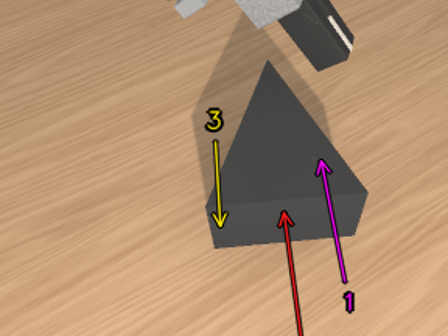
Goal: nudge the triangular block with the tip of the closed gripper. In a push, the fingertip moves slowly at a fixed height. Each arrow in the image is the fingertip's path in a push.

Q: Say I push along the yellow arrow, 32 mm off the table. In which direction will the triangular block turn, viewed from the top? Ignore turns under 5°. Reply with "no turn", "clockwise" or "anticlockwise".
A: anticlockwise

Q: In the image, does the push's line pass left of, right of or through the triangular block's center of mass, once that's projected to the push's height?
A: Left of it

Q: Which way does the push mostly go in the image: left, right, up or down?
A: down
